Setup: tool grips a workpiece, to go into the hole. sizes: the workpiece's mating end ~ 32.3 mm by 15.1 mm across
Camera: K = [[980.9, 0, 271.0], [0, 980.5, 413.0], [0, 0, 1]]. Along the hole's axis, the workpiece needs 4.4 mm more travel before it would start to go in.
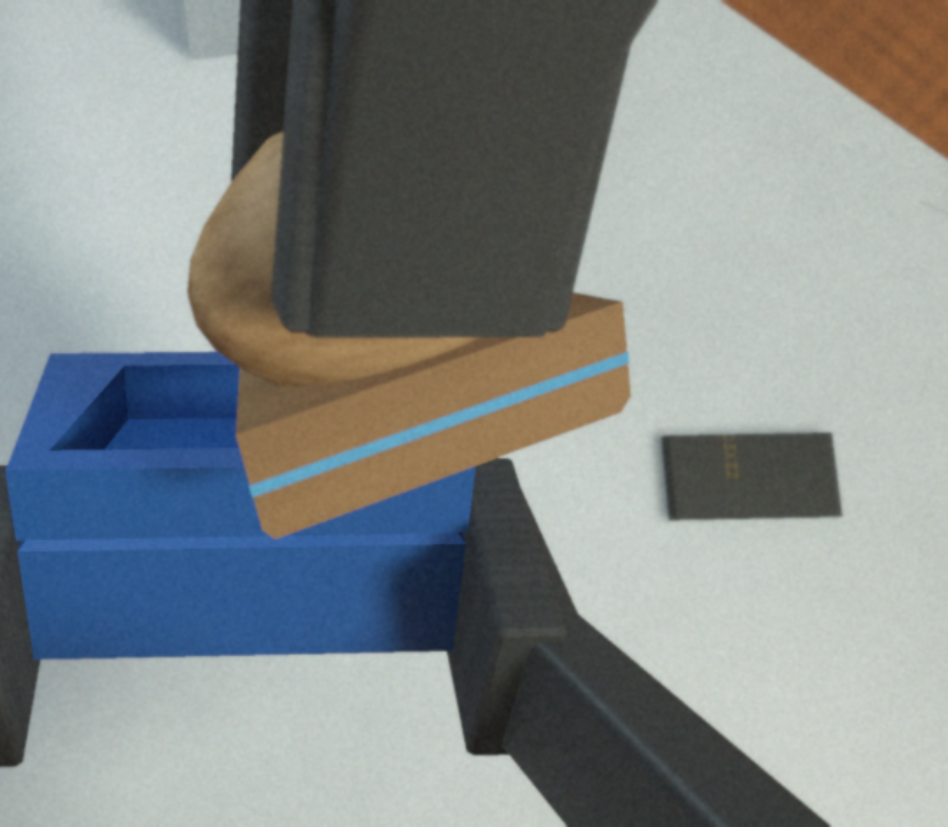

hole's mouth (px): (241, 402)
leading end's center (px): (416, 440)
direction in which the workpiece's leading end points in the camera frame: [0.23, 0.88, 0.42]
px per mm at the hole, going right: 9.8
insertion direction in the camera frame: [0.00, 0.87, 0.48]
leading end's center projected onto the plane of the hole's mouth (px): (413, 482)

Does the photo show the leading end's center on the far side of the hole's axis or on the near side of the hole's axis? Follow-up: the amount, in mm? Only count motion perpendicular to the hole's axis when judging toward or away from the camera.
13.9 mm to the near side

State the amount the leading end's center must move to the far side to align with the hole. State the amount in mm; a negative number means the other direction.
13.9

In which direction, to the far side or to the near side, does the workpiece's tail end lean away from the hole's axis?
far side

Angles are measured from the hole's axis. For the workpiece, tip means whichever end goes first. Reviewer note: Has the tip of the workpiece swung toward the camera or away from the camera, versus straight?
The tip has swung 2.7° toward the camera.

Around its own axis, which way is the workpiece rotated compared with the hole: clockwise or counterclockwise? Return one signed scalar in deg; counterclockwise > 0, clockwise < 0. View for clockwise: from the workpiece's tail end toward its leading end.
15.2

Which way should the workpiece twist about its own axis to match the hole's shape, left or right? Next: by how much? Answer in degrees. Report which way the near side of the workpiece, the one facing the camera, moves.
15.2° left

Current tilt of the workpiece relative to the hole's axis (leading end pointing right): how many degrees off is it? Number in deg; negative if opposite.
13.5

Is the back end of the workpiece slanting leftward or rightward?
It slants leftward.
